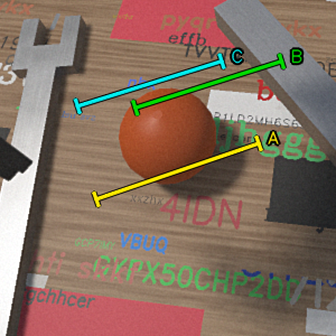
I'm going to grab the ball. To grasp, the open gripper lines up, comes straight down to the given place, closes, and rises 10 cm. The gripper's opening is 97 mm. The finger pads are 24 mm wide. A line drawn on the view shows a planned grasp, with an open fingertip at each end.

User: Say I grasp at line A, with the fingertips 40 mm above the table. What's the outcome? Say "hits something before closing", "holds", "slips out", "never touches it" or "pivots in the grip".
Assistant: slips out
